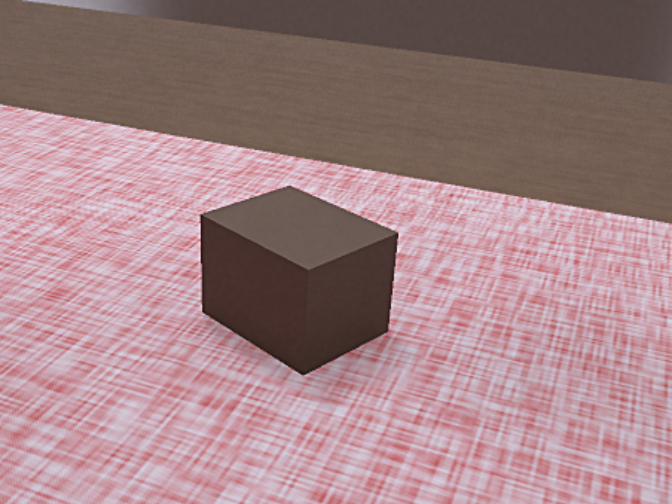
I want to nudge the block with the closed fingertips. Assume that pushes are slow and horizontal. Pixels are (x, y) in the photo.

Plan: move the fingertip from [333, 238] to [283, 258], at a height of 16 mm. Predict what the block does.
It slides, and turns counterclockwise by about 25° (seen from above).
